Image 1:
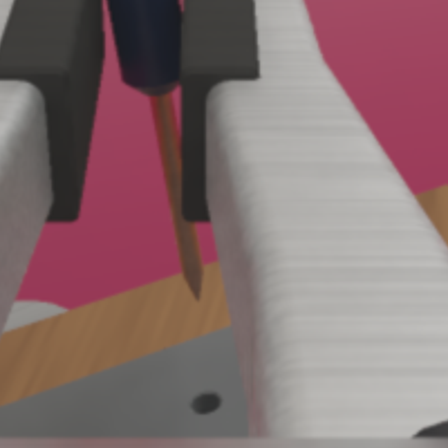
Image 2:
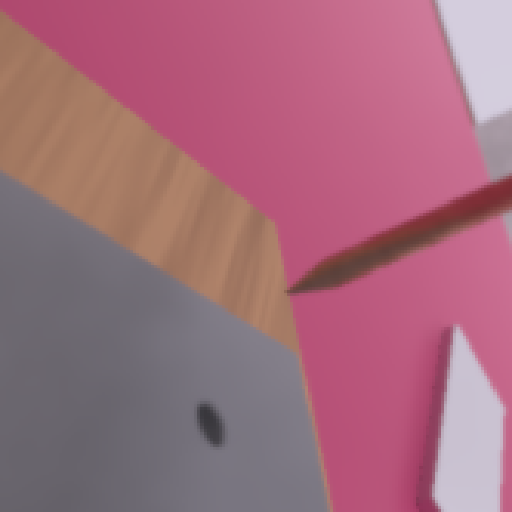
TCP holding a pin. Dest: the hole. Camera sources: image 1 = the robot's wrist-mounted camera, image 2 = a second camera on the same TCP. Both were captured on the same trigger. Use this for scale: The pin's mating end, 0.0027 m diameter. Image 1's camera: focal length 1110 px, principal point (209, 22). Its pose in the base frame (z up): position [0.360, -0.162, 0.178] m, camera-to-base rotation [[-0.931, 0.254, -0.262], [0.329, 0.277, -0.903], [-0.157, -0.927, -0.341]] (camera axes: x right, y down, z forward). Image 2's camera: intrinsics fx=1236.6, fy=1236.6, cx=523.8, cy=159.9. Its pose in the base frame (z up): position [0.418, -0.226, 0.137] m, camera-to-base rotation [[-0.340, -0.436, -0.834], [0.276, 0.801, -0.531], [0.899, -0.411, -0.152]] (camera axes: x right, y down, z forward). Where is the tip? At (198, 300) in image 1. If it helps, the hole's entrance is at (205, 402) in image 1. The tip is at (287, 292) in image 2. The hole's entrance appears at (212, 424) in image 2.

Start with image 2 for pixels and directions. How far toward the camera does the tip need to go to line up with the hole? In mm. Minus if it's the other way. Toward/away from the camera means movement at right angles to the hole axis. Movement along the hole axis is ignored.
+8.3
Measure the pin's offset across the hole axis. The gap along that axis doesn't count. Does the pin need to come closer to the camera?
Yes.
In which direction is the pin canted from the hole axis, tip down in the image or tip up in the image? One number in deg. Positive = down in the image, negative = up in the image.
0
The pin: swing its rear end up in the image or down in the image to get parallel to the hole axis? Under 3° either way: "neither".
neither
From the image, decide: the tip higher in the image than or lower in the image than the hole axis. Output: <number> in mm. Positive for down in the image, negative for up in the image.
-7.2
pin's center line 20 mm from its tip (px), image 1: (172, 157)
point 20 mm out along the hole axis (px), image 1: (176, 256)
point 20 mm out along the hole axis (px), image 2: (442, 323)
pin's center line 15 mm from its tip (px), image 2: (447, 221)
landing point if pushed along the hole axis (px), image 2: (219, 323)
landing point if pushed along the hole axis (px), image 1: (206, 344)
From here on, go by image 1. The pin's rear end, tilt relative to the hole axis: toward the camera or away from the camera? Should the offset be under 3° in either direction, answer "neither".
neither
